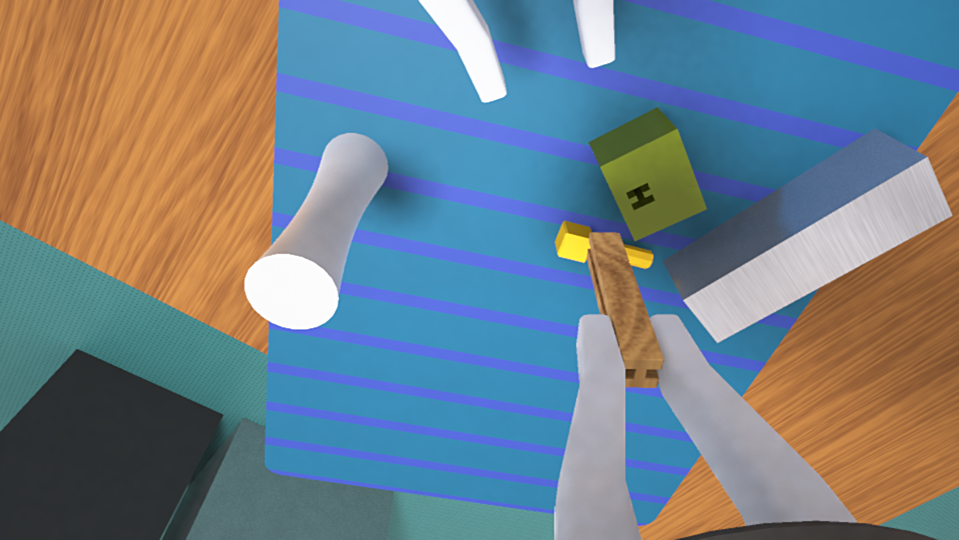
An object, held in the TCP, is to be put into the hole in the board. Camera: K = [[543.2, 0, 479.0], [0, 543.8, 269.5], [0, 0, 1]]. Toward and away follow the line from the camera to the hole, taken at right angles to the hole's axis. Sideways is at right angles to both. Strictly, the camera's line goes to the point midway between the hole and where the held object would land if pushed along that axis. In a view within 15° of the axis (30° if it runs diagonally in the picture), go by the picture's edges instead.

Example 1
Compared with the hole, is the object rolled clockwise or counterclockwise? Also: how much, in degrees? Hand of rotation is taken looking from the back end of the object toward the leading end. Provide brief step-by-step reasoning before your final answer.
Across its leading end, its midline runs from x=588, y=244 to x=617, y=245
Matched to the hole, that would run from x=589, y=250 to x=616, y=238
So it's rolled about 29° clockwise
Answer: clockwise, 29 deg

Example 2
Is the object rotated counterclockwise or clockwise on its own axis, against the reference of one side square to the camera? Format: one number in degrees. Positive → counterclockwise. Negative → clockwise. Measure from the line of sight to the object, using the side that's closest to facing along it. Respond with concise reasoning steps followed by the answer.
Across its leading end, its midline runs from x=588, y=244 to x=617, y=245
Square to the camera, that would run from x=588, y=248 to x=617, y=240
So it's rolled about 21° clockwise
Answer: -21

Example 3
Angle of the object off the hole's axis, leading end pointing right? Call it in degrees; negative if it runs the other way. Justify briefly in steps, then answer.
Leading end at x=602, y=244
50 mm back along its center line: x=628, y=334
If it were straight, that would be at x=634, y=331
The difference has a component of 6.5 px left
At about 3.48 px/mm, that's 6.5 / 3.48 = 1.9 mm
Its back end leans asin(1.9 / 50) = 2° that way, so its leading end points right
Answer: 2

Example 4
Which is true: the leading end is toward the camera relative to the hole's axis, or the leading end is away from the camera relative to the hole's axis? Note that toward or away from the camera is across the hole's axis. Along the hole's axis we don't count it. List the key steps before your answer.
Leading end at x=602, y=244, hole at x=640, y=196
Gap along the axis ≈ 67.9 mm
Pushed straight in, it lands at x=575, y=171
Its miss has a component of 51.1 px toward the camera
Scale that way ≈ 1.85 px/mm
Offset = 51.1 / 1.85 = 27.6 mm
Answer: toward

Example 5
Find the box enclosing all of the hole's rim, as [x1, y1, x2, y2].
[626, 183, 655, 209]

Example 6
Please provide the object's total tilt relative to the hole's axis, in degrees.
2 deg
